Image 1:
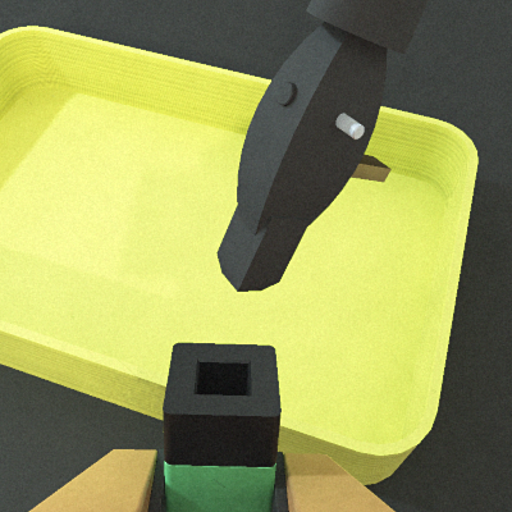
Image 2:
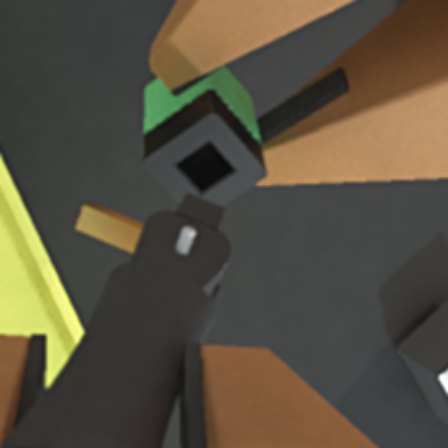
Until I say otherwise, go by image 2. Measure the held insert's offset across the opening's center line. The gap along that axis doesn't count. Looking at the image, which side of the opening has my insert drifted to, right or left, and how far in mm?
Left, 1.1 mm
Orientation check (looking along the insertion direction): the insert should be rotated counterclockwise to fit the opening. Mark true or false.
False
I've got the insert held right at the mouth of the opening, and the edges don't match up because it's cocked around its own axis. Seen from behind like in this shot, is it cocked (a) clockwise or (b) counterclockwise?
b
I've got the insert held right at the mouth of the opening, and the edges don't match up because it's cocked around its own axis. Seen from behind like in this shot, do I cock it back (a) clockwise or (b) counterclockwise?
a
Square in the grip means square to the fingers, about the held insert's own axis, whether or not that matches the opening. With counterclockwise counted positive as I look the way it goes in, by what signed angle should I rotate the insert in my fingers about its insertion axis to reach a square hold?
16.0°
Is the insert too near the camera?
Yes
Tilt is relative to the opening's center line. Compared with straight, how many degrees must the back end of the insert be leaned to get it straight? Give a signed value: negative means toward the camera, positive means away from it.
+16.8°
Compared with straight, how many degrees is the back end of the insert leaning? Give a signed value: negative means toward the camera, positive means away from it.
-16.8°
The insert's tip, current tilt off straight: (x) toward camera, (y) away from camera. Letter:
y
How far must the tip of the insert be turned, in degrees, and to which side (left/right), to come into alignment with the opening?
9.8 degrees, left
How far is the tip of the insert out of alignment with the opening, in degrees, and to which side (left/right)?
9.8 degrees, right
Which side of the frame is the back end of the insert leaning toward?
Left
